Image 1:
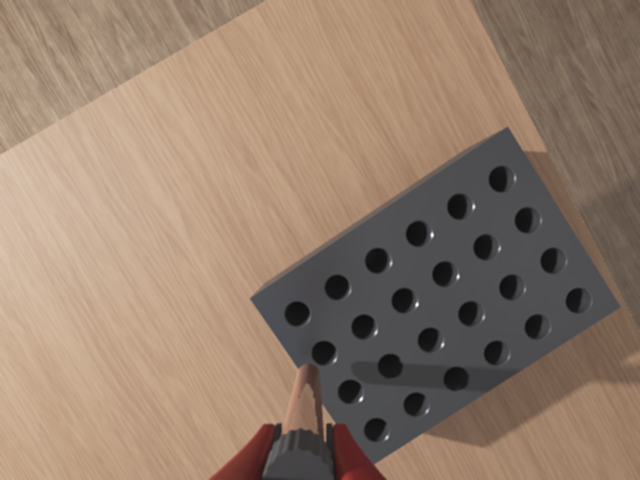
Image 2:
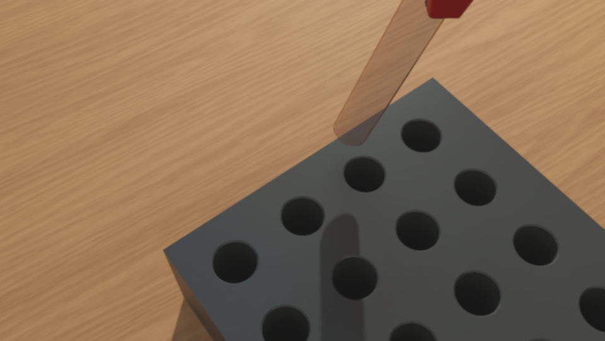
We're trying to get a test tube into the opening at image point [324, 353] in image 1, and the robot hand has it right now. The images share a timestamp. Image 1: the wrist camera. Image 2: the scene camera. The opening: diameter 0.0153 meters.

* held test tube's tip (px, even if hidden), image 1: (308, 375)
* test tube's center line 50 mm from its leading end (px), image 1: (305, 408)
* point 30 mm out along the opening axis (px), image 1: (325, 380)
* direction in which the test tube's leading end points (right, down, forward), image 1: [-0.01, 0.22, 0.98]
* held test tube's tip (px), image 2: (349, 132)
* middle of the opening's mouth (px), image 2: (364, 173)
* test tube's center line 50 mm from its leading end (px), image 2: (407, 36)
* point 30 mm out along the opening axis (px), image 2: (373, 126)
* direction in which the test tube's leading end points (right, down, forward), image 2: [-0.27, 0.51, 0.82]
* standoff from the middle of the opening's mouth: 15 mm
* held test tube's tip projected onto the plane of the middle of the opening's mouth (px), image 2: (346, 154)
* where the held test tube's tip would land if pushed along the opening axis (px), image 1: (309, 362)
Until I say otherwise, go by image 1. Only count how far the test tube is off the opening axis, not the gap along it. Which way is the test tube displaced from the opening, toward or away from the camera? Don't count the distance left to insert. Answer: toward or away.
away
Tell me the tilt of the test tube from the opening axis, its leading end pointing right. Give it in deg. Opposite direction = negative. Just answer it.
0
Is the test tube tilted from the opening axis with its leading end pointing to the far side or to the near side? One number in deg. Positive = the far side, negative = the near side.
15
